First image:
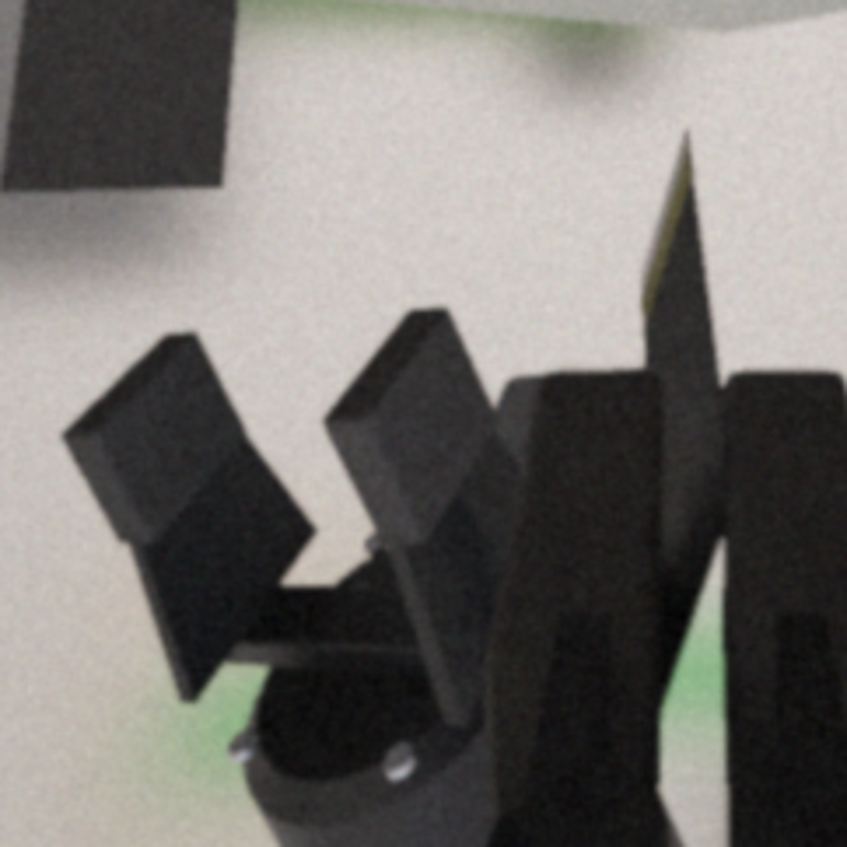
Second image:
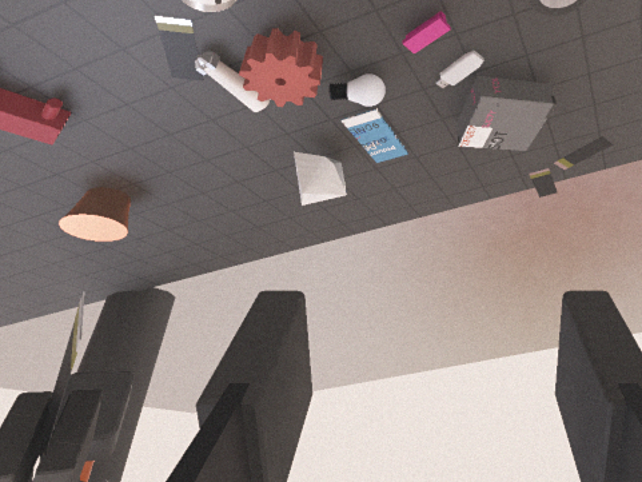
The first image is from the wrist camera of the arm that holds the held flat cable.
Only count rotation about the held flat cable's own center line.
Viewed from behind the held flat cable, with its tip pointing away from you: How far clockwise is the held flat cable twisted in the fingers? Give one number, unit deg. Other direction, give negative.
16
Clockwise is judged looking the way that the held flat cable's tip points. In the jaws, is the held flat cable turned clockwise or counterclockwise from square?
clockwise
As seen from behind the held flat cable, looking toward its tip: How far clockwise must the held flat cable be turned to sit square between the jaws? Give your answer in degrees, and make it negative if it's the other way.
-16
